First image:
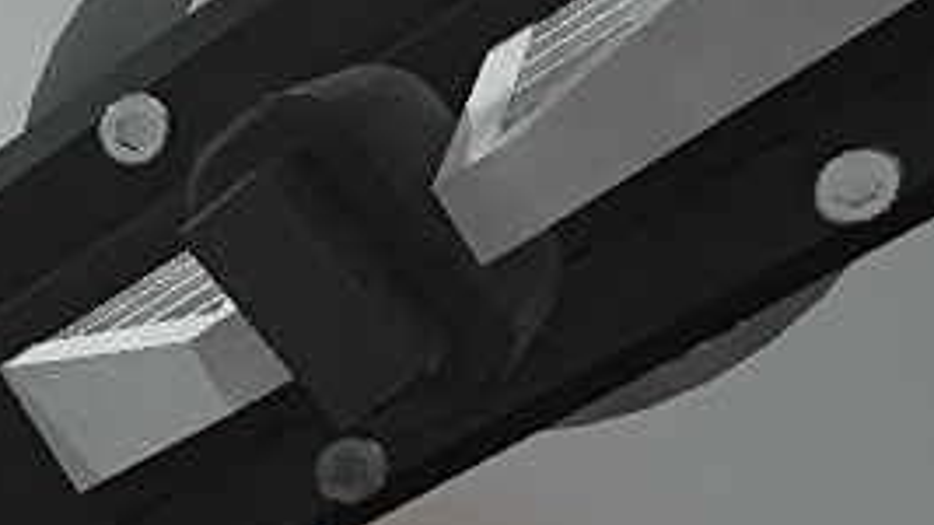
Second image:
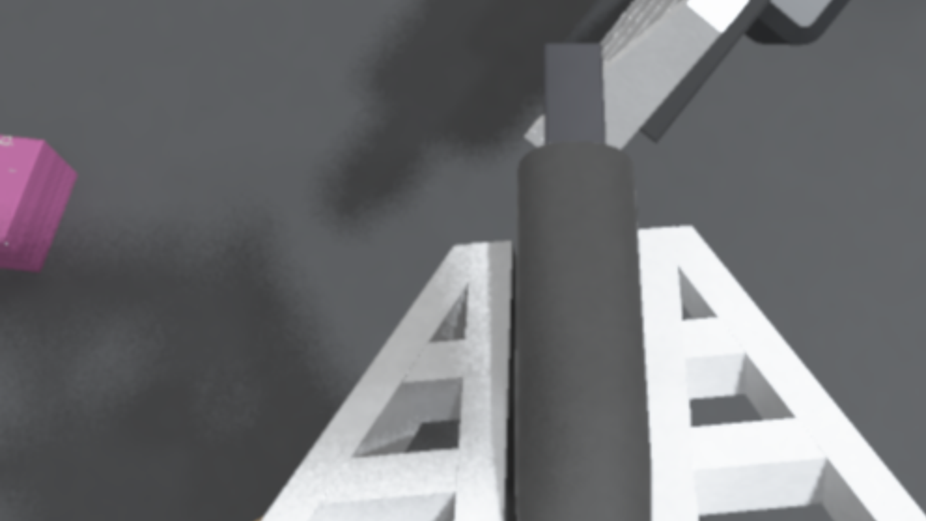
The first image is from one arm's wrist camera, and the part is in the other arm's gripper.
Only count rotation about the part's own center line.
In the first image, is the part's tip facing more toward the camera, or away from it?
Toward
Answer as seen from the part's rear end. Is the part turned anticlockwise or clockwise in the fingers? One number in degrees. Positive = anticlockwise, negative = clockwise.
-7
